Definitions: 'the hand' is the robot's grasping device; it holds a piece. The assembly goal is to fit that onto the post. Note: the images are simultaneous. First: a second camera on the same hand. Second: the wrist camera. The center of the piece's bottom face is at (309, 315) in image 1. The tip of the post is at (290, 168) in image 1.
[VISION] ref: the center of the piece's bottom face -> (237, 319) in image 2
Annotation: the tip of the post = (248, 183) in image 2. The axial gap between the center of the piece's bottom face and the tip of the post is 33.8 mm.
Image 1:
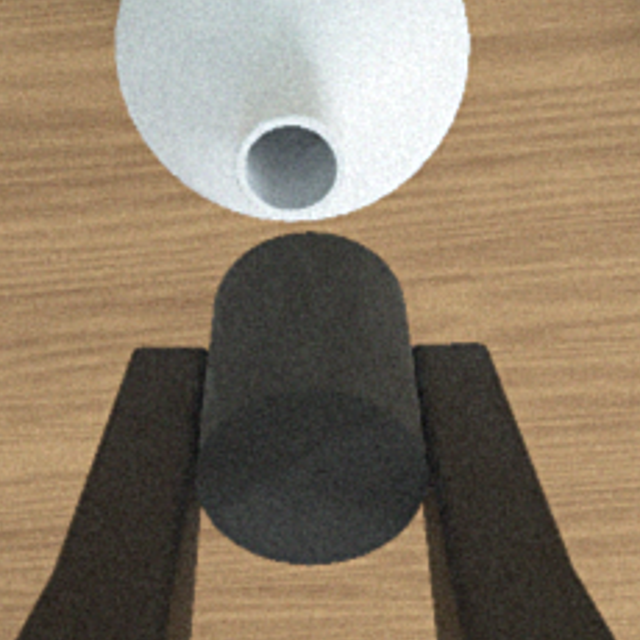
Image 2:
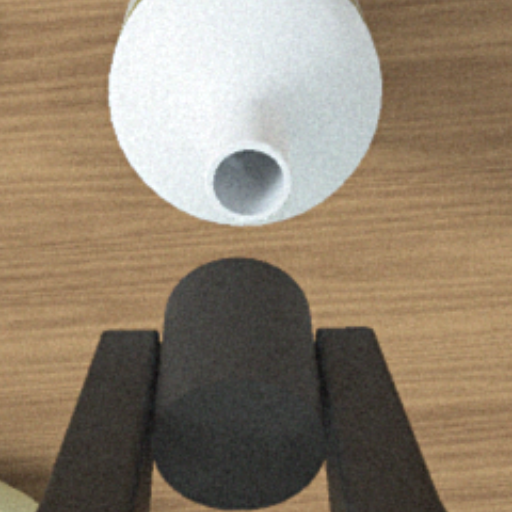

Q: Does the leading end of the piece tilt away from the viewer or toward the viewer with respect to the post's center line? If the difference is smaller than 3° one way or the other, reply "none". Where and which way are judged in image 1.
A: none
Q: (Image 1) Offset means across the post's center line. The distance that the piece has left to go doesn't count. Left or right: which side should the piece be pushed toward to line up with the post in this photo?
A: left
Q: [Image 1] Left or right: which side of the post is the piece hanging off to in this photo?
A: right
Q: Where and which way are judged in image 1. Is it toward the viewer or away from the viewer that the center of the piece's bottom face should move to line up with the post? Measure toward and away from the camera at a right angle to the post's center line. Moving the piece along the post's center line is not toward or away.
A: away
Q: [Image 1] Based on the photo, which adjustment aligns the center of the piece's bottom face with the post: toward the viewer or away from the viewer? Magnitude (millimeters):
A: 1.8 mm away
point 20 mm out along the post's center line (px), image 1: (289, 256)
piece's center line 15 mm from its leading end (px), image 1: (310, 414)
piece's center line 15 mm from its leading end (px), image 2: (238, 396)
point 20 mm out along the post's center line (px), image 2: (251, 250)
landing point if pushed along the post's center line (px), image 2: (235, 194)
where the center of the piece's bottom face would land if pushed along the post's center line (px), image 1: (307, 154)
